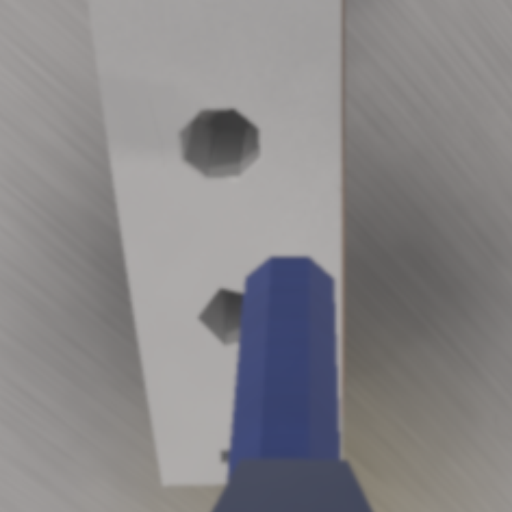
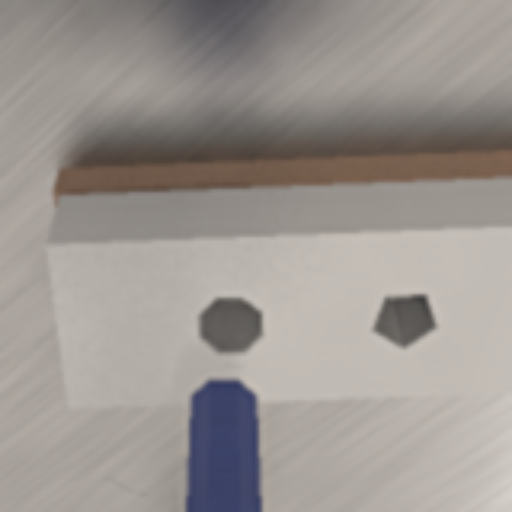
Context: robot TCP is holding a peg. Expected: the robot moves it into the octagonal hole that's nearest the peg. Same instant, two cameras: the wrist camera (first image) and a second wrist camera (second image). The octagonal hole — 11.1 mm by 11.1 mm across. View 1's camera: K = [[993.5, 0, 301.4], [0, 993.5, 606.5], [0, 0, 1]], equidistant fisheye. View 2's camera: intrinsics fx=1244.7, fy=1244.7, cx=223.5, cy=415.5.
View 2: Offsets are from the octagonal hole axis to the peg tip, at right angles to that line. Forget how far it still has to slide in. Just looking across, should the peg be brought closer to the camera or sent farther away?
farther away
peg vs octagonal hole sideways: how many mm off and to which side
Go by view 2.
1.2 mm, left
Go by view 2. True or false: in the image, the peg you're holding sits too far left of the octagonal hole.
True
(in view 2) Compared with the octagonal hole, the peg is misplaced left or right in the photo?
Left
